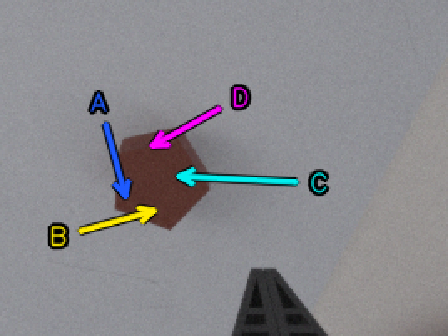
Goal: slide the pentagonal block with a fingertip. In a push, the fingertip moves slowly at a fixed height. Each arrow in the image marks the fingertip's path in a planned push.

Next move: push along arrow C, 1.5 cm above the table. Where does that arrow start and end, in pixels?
From [295, 181] to [179, 176]

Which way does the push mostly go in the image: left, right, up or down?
left

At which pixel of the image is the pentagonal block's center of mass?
[159, 176]

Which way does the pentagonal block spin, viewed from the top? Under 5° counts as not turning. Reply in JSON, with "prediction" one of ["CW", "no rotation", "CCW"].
{"prediction": "no rotation"}
